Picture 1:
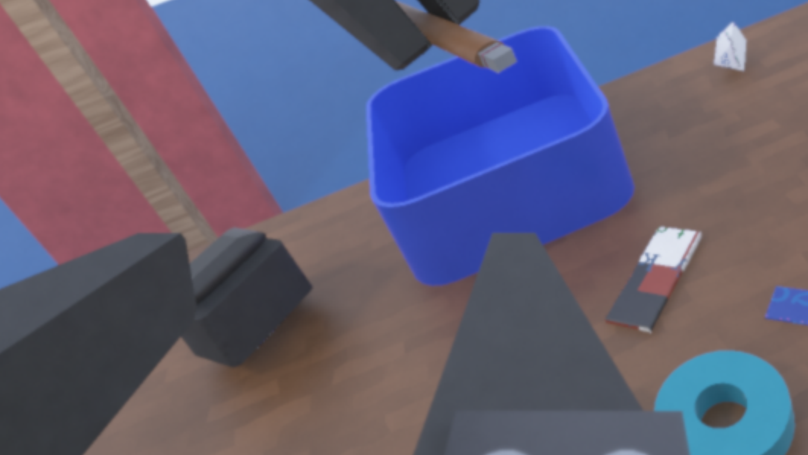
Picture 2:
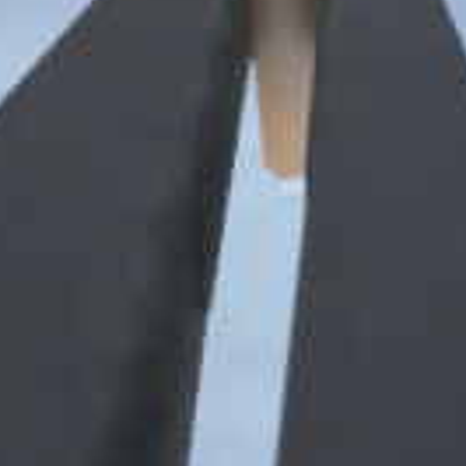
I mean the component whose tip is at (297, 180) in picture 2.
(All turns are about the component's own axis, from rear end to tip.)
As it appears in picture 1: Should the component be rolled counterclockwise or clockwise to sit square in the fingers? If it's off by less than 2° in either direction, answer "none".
Counterclockwise
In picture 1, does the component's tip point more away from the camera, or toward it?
Toward
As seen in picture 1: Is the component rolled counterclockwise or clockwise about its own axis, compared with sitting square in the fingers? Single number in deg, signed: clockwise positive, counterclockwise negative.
10.0
